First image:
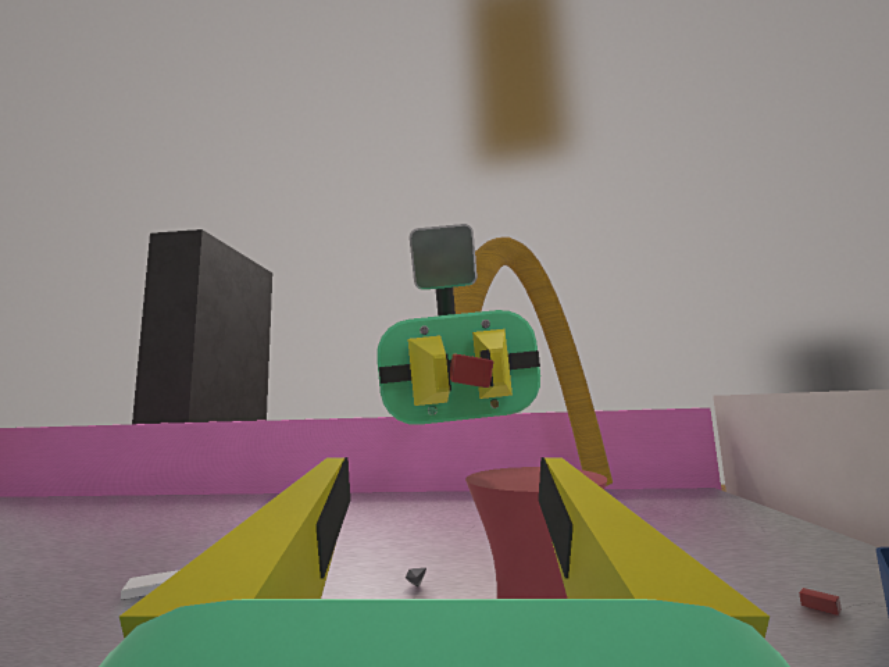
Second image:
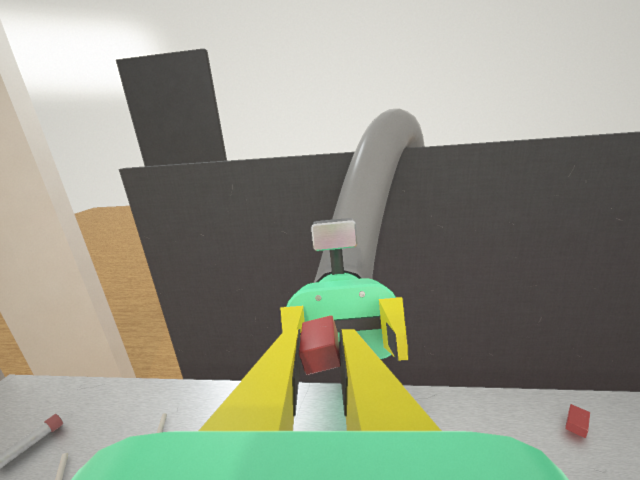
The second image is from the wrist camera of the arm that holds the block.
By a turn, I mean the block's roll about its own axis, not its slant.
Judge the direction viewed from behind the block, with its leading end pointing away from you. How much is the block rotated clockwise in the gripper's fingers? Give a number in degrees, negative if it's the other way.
-16
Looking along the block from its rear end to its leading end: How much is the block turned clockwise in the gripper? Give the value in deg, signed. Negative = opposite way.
-16
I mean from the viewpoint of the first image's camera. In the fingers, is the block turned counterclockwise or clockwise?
Clockwise
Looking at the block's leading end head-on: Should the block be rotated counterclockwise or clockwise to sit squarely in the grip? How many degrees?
Counterclockwise, 16 deg
